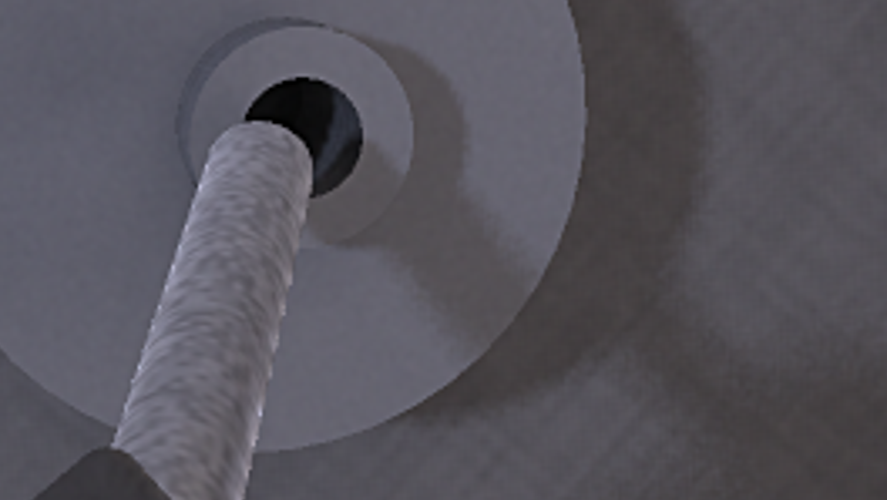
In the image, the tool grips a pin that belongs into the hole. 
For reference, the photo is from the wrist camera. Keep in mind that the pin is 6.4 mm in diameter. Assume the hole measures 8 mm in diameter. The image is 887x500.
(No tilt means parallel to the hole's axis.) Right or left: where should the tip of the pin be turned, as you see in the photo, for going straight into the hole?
left
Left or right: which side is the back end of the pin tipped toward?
Left
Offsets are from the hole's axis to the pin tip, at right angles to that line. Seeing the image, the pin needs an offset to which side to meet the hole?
The right
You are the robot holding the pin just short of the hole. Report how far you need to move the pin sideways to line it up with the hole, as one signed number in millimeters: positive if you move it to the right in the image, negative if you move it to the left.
+3.8 mm
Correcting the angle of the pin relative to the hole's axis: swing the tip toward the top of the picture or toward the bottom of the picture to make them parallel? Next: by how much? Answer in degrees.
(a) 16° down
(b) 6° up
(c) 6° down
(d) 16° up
a
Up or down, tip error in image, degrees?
Up 16°
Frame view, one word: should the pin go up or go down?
up
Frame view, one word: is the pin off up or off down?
down
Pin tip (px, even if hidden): [261, 166]
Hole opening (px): [301, 138]
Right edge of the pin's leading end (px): [303, 170]
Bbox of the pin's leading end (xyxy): [218, 126, 304, 205]
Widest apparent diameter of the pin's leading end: 86 px
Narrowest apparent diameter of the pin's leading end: 77 px
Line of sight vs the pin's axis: 25°
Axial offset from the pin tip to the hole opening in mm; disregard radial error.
Unclear from nearly end-on: roughly 6 to 21 mm. A look from the side would settle it.
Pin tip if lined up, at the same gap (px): [323, 156]
